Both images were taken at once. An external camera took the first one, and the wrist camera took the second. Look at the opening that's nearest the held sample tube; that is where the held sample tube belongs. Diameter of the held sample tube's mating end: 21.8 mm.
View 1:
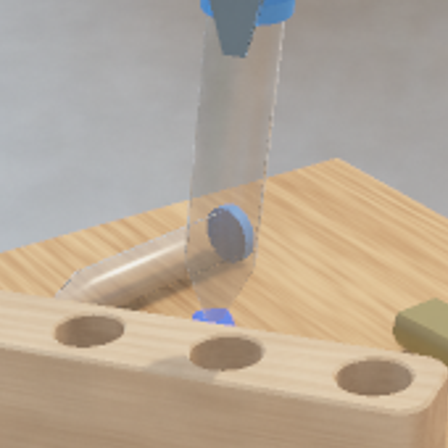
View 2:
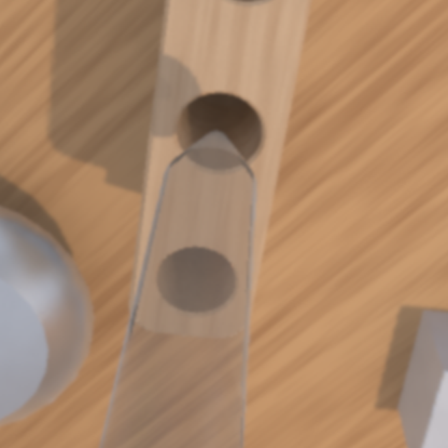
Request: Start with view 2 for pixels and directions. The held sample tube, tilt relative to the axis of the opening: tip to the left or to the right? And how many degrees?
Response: right, 1 degree

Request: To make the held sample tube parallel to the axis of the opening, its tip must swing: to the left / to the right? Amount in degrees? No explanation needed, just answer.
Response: left, 1 degree

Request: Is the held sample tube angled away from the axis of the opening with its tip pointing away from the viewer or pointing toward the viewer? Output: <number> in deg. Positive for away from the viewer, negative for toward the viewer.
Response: -8

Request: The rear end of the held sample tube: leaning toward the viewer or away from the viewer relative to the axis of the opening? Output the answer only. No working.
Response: away

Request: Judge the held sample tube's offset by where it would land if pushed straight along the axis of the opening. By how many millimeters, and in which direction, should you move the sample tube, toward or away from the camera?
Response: 3.4 mm away from the camera

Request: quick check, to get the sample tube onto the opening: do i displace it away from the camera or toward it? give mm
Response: away from the camera, 3.4 mm
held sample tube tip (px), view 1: (213, 317)
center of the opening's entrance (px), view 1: (225, 351)
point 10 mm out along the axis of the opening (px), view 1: (224, 323)
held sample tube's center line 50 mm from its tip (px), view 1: (229, 172)
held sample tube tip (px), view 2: (216, 140)
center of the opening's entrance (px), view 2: (219, 133)
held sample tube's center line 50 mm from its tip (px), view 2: (196, 278)
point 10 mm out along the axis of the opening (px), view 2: (217, 149)
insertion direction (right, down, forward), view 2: [-0.06, -0.38, 0.92]
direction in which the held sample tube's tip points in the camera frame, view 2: [-0.02, -0.50, 0.86]
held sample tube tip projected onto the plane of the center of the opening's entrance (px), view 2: (218, 121)
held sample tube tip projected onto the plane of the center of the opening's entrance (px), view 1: (215, 351)

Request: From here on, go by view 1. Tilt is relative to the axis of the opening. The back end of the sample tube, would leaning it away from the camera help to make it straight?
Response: Yes
